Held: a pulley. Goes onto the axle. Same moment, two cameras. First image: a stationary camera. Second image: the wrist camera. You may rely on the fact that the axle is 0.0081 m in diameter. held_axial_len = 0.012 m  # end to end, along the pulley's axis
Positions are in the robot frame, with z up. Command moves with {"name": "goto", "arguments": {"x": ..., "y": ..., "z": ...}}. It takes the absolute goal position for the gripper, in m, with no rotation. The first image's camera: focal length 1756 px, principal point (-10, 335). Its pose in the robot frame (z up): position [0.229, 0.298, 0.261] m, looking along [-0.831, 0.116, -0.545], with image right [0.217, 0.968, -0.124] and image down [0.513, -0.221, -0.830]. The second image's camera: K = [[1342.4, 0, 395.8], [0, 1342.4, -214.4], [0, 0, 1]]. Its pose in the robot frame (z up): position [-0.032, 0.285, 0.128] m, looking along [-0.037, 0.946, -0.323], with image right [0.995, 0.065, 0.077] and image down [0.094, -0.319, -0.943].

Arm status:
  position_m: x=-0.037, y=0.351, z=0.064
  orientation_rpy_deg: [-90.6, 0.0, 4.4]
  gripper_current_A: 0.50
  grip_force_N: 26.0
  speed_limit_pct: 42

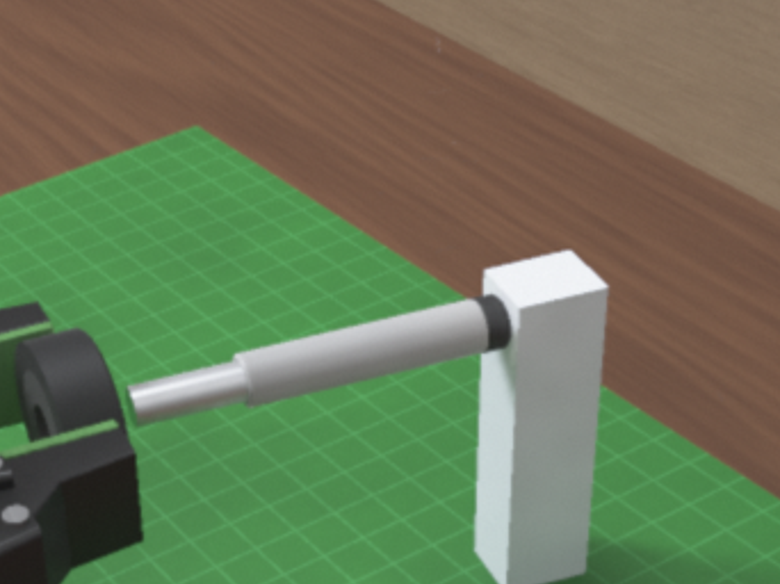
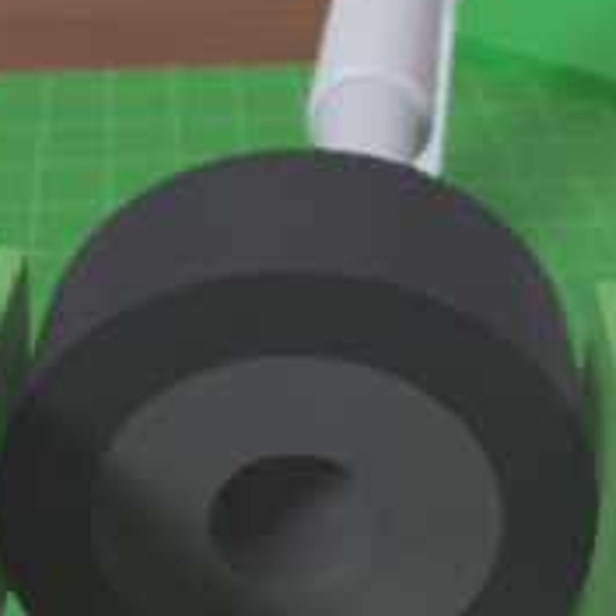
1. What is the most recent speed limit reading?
42%

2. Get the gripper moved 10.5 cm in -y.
{"name": "goto", "arguments": {"x": -0.037, "y": 0.246, "z": 0.064}}
